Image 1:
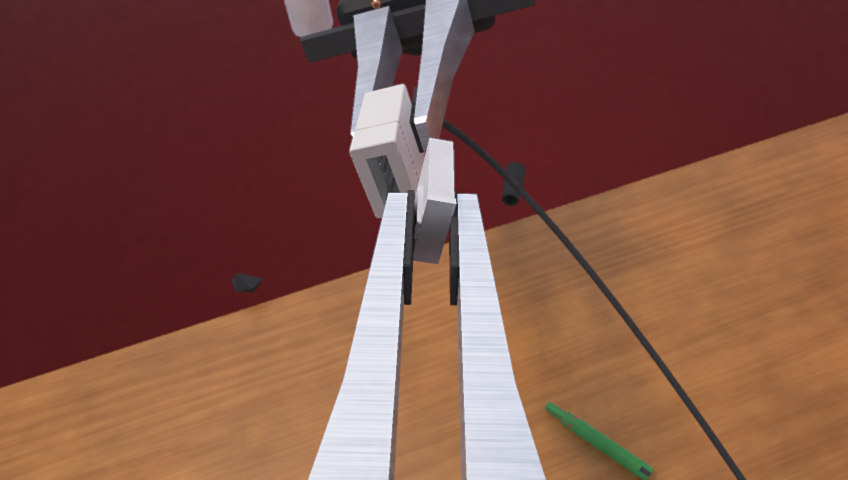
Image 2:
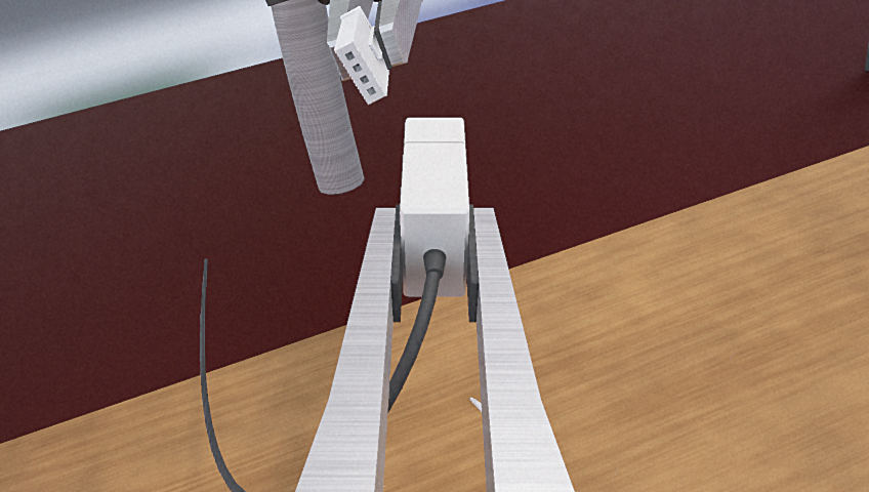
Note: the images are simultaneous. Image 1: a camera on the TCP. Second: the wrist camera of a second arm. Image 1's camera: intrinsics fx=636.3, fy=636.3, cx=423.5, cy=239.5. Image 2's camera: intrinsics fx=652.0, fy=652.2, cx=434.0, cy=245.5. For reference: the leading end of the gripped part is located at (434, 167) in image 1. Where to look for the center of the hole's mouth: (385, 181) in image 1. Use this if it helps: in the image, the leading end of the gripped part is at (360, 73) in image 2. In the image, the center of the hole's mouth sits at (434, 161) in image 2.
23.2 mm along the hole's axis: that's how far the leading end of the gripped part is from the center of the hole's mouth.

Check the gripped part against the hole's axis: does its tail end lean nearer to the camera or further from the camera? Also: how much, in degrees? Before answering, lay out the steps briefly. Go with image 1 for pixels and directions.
If it were straight, the gripped part would be seen about 33° from end-on
It's seen about 36° from end-on
Its tail end leans 36 - 33 = 3° further from the camera, so its leading end points nearer to the camera
Final answer: Further, 3°
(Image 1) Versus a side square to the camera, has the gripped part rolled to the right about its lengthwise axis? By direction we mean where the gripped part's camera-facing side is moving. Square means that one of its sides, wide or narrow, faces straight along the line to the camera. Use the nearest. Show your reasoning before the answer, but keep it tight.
Across its leading end, its midline runs from (422, 165) to (445, 169)
Square to the camera, that would run from (422, 167) to (445, 167)
So it's rolled about 11° to the right
Final answer: Yes
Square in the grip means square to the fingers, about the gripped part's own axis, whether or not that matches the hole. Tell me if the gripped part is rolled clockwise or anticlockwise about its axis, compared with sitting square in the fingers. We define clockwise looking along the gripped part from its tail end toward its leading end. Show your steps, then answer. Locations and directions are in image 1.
Across its leading end, its midline runs from (422, 165) to (445, 169)
Square in the fingers, that would run from (422, 167) to (445, 167)
So it's rolled about 11° clockwise
Final answer: Clockwise
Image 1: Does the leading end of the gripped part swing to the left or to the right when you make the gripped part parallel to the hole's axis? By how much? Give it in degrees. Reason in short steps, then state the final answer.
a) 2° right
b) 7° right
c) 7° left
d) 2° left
Leading end at (434, 167)
20 mm back along its center line: (433, 212)
If it were straight, that would be at (430, 209)
The difference has a component of 2.9 px to the right
At about 3.78 px/mm, that's 2.9 / 3.78 = 0.8 mm
Its tail end leans asin(0.8 / 20) = 2° that way, so its leading end points to the left
Final answer: a
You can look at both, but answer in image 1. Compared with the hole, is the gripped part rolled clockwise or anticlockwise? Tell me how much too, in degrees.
Clockwise, 27°
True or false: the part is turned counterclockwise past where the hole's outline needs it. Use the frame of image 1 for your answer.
False
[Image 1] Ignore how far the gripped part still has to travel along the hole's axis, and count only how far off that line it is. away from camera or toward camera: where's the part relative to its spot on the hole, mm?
toward camera, 23.3 mm
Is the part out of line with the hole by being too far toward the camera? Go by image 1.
Yes
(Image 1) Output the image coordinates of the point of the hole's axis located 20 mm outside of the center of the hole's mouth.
(378, 217)
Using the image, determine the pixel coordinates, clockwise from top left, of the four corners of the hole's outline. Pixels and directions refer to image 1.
(365, 159), (386, 154), (403, 203), (384, 207)
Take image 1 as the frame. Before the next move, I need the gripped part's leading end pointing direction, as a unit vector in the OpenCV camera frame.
[0.02, -0.68, 0.74]
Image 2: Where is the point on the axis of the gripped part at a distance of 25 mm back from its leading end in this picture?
(366, 42)
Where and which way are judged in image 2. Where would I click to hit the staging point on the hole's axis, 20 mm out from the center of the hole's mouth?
(434, 125)
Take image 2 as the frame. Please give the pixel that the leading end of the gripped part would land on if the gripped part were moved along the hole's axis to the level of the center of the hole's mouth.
(353, 113)
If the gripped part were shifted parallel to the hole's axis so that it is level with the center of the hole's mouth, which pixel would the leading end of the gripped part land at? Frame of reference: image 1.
(437, 127)
